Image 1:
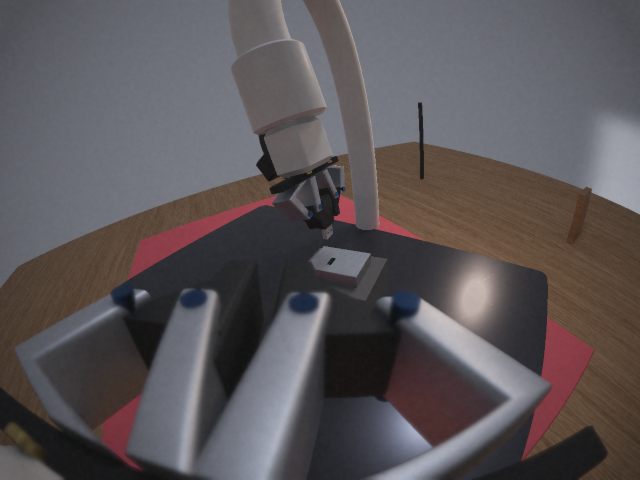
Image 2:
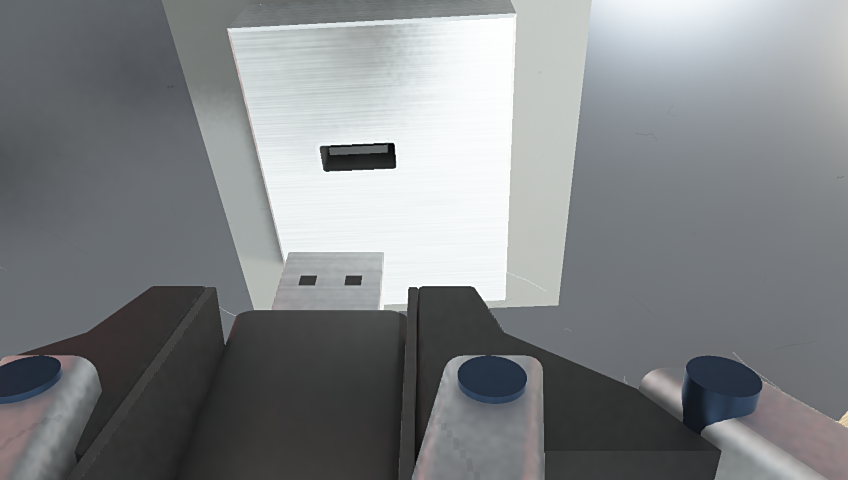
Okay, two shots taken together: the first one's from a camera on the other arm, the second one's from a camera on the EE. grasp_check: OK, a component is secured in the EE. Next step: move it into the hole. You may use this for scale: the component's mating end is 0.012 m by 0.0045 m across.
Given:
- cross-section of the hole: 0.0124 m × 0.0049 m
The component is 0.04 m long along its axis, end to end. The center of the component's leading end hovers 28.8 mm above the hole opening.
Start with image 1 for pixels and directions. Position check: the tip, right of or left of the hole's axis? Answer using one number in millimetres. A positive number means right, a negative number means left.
0
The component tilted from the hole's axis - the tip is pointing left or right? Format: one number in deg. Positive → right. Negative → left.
0
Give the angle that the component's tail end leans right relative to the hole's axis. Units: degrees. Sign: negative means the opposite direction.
0
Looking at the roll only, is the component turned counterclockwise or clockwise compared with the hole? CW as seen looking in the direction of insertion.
clockwise
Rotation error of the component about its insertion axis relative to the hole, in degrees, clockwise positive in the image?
+3
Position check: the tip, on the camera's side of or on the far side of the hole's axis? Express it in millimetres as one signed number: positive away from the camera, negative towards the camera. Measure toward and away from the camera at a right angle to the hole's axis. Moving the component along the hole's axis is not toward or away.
0
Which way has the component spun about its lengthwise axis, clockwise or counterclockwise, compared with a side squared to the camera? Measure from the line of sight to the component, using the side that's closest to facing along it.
clockwise
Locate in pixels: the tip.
(328, 236)
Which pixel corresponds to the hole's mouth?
(331, 261)
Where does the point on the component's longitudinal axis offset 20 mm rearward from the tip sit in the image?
(325, 217)
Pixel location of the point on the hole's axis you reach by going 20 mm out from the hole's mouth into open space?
(329, 244)
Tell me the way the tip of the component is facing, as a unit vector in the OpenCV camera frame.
[0.12, 0.86, 0.49]
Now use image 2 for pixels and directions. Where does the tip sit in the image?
(338, 264)
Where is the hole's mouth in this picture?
(358, 157)
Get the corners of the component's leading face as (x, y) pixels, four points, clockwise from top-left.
(288, 250), (385, 250), (386, 278), (292, 278)
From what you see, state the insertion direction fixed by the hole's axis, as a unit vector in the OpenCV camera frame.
[0.00, -0.59, 0.81]
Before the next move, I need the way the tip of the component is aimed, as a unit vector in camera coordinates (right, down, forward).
[0.00, -0.59, 0.81]
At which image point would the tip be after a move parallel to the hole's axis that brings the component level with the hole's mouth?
(358, 156)
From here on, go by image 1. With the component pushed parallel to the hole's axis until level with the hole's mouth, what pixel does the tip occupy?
(331, 261)
